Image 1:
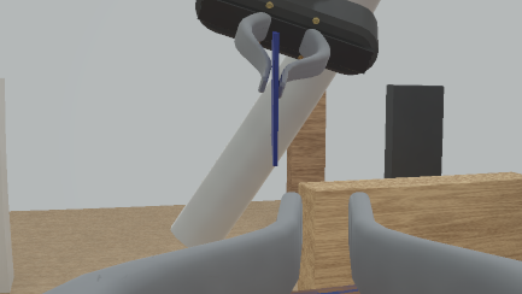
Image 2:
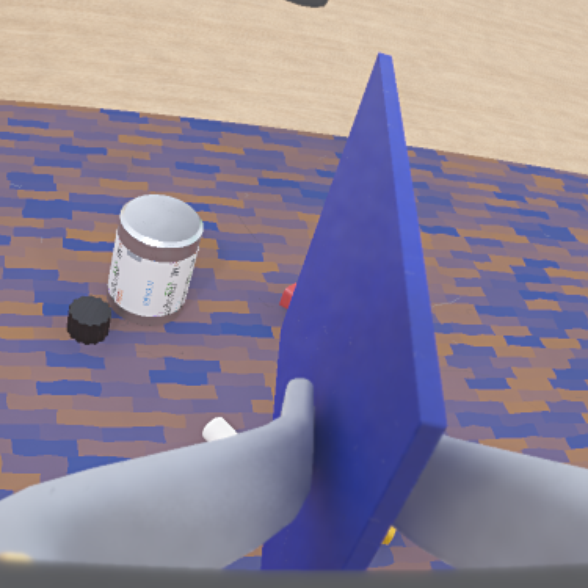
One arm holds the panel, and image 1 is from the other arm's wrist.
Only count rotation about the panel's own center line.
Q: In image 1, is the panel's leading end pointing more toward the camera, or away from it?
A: Toward
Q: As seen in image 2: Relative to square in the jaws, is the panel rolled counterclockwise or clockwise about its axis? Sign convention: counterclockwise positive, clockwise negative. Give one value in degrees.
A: -18
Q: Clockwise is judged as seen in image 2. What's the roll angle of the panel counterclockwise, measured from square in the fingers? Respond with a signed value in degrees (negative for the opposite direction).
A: -18
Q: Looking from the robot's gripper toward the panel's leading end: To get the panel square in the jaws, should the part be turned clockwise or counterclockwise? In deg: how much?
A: 18 deg counterclockwise
